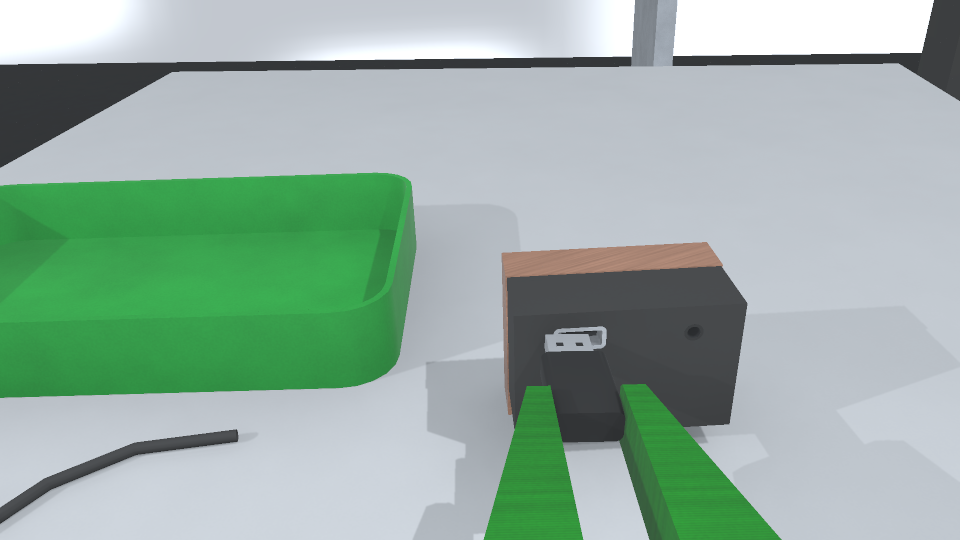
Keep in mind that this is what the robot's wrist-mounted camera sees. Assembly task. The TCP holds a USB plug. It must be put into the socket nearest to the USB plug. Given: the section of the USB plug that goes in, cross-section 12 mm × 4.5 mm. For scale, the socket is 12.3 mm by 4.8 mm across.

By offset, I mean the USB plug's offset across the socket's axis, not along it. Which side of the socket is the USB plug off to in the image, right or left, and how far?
Left, 3.8 mm
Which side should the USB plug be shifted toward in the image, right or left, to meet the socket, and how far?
Right, 3.8 mm
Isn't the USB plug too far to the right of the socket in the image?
No
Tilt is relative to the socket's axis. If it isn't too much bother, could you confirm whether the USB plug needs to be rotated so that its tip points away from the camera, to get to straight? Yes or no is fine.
No
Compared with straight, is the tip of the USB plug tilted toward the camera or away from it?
The tip is tilted 3° away from the camera.
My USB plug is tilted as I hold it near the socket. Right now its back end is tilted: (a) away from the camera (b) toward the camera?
b
